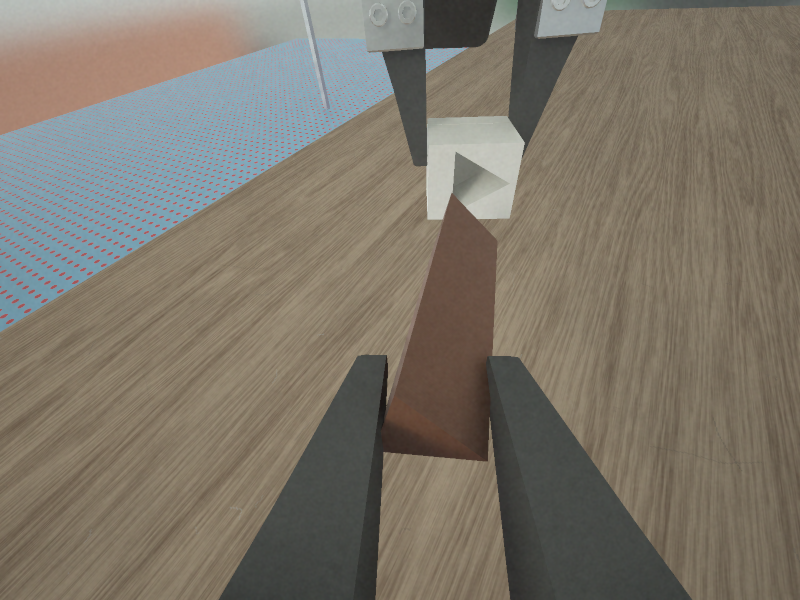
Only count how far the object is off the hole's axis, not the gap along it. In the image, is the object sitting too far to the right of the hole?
No
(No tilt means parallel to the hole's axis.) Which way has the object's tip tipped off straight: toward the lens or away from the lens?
Away from the lens, by 4°.
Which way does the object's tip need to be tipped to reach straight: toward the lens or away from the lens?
Toward the lens, by 4°.
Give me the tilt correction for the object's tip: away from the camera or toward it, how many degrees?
Toward the camera, 4°
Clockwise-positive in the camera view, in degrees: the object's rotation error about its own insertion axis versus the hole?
14°
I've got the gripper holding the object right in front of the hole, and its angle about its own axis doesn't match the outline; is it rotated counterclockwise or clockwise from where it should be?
It's rotated 14° clockwise from where it should be.
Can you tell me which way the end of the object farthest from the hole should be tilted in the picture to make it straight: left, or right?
Right
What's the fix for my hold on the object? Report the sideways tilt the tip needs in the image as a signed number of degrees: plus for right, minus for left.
-10°
